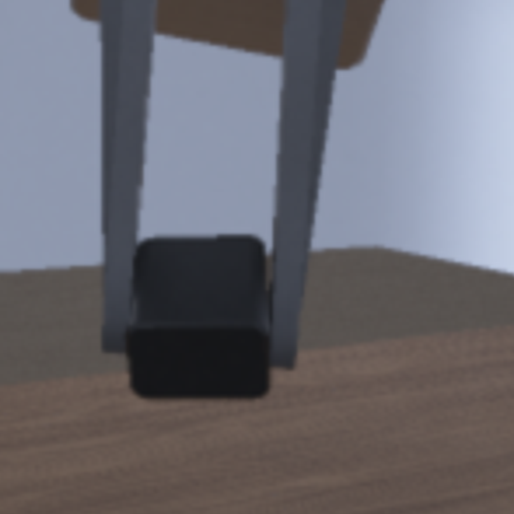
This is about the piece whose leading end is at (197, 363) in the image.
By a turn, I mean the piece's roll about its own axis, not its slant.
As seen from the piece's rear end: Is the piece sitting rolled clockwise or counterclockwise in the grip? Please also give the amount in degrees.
Clockwise, 7 deg
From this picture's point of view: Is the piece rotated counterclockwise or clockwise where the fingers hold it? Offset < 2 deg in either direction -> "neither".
Counterclockwise
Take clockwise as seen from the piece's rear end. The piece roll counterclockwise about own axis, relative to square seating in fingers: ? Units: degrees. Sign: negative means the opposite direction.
-7
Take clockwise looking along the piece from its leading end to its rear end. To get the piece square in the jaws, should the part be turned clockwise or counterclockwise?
Clockwise
